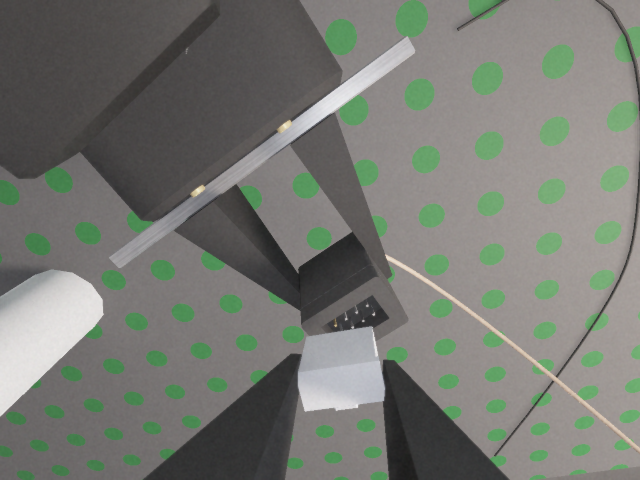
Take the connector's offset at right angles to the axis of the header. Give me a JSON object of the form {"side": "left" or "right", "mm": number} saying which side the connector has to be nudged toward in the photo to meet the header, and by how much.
{"side": "right", "mm": 5.8}

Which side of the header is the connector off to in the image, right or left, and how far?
Left, 5.8 mm

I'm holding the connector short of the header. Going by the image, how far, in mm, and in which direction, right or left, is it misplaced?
5.8 mm, left

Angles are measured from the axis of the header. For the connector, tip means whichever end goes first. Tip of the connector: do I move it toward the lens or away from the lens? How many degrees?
Toward the lens, 10°

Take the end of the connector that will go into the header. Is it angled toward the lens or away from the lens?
Away from the lens

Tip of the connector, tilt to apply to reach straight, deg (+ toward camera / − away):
10°

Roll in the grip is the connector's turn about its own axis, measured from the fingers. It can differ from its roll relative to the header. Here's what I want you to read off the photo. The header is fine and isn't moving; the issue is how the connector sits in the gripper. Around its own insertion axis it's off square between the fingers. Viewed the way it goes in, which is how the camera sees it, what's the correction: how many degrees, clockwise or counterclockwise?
14 degrees clockwise

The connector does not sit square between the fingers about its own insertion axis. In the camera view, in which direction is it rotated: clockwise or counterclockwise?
Counterclockwise

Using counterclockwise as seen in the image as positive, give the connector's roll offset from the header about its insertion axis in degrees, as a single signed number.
-22

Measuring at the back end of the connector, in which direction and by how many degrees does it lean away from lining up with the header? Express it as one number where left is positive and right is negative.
+7°
